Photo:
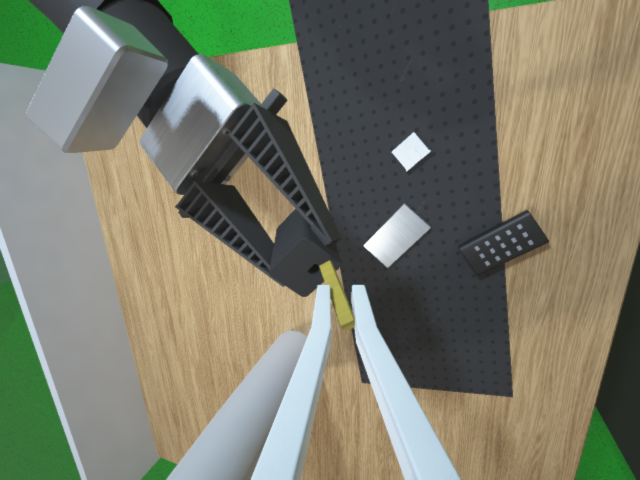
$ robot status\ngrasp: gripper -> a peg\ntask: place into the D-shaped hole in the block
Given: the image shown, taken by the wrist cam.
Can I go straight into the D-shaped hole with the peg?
Not yet. Tilt the peg's rear end 10° to the left and 5° nearer to the camera, pivoting on its tip. Twist it 21° anticlockwise, as seen from its rear end. Shift the peg 6.7 mm to the left and 6.1 mm further from the camera. Then slide it straight in.

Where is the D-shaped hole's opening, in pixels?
[313, 269]

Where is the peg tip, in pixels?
[326, 265]

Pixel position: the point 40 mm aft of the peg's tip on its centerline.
[348, 323]

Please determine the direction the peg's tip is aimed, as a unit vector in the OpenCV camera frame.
[-0.22, -0.56, 0.80]

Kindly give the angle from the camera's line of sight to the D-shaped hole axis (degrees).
35°

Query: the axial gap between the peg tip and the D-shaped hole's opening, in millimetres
5.5 mm

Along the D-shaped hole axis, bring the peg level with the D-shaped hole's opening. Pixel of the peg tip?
[325, 259]

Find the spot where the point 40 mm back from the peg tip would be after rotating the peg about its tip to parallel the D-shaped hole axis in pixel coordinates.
[331, 319]
